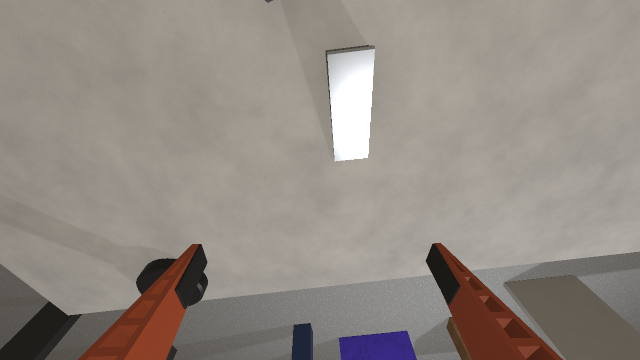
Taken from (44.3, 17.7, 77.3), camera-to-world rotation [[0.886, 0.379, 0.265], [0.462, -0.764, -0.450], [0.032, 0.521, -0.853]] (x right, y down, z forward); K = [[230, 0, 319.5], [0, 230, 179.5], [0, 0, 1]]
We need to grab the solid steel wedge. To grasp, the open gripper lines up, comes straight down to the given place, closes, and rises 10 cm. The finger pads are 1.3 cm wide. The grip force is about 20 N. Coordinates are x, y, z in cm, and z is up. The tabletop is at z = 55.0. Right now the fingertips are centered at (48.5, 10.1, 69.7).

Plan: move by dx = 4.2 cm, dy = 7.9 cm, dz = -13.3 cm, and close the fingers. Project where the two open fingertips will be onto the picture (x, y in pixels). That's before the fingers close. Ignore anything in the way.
(338, 86) and (460, 90)

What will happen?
A finger hits the solid steel wedge on the way in.

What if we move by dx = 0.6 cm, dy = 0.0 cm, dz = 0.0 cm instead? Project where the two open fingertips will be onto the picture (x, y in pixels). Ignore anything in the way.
(218, 257) and (438, 255)

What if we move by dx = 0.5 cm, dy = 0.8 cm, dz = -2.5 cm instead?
(234, 211) and (425, 211)
